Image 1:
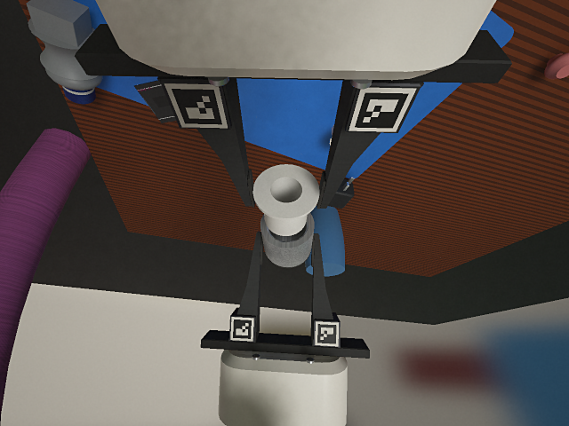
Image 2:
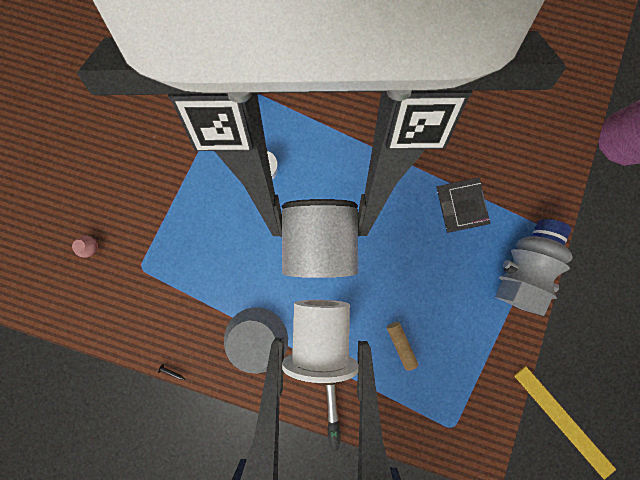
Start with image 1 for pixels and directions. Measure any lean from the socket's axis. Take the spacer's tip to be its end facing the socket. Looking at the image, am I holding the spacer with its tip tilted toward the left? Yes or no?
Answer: Yes
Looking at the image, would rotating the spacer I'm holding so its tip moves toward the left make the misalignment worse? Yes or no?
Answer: Yes
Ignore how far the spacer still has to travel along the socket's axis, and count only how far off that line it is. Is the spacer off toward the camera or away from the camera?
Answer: toward the camera
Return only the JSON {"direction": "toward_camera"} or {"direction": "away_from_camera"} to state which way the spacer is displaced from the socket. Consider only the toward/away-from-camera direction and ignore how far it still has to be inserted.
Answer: {"direction": "toward_camera"}
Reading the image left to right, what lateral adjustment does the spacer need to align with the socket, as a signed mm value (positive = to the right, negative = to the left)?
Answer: +0.9 mm
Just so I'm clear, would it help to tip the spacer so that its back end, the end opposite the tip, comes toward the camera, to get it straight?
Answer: No
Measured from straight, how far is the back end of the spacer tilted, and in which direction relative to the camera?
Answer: 4°, toward the camera
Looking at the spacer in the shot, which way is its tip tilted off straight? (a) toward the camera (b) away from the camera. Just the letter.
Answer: b
